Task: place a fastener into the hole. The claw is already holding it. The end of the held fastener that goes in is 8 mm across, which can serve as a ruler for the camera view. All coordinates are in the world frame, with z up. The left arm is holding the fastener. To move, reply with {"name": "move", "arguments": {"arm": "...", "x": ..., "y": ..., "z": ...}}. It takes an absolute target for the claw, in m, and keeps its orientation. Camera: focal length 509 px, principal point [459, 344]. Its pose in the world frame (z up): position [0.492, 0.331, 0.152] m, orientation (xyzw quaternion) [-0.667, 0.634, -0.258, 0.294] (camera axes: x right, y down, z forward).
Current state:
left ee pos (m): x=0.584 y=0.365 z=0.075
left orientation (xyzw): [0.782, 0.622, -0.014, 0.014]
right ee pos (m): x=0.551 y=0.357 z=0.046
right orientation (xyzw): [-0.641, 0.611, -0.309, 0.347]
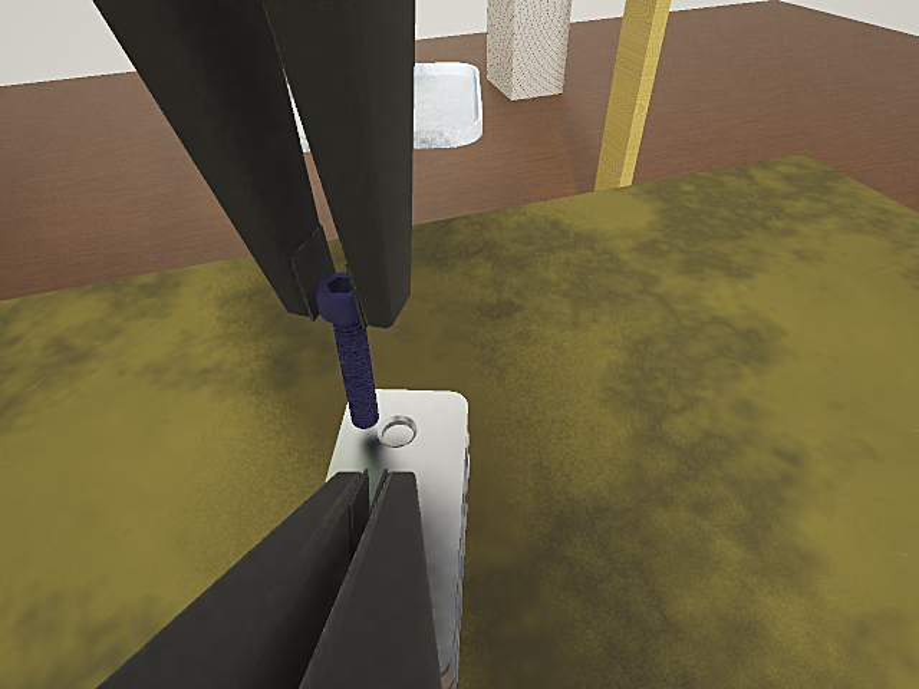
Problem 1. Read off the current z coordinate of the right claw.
0.046 m

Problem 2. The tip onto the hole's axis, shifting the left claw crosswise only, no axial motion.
{"name": "move", "arguments": {"arm": "left", "x": 0.584, "y": 0.356, "z": 0.075}}
